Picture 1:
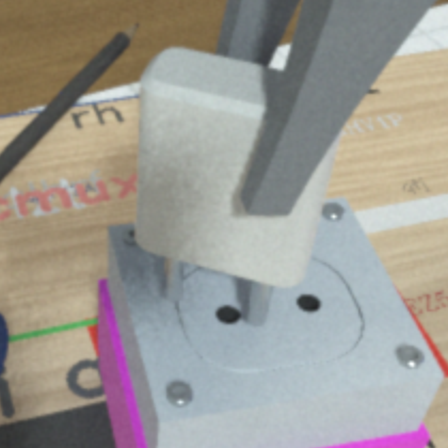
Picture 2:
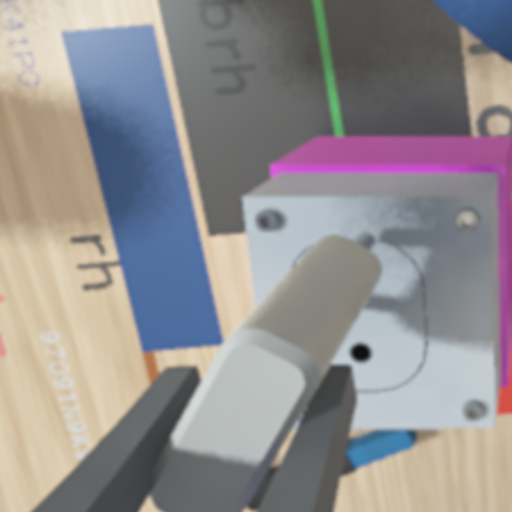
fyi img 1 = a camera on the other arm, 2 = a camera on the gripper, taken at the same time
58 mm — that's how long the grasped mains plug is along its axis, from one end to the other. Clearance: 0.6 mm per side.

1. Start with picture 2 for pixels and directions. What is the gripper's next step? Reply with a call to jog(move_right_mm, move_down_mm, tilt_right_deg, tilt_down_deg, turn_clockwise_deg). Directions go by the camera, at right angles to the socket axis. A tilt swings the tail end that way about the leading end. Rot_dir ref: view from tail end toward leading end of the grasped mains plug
jog(0.6, 13.4, 0, 0, -31)

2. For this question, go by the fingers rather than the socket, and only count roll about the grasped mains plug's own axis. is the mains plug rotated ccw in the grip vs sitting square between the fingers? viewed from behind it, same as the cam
no

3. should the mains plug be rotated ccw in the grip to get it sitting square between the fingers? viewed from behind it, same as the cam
yes

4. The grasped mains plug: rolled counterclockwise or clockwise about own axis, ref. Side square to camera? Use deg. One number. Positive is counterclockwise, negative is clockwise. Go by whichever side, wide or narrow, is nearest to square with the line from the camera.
5
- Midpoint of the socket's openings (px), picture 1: [268, 308]
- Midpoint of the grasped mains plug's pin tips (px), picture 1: [213, 308]
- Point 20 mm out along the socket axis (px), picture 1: [282, 245]
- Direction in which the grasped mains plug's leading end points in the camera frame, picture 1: [-0.04, 0.68, 0.73]
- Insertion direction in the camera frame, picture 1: [-0.04, 0.68, 0.73]
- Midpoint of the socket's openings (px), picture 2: [358, 317]
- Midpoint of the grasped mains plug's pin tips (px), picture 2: [347, 273]
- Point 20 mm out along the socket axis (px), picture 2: [332, 363]
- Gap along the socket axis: 3.8 mm
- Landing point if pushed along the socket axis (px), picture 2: [351, 266]
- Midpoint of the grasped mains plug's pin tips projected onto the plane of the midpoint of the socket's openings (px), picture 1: [212, 319]
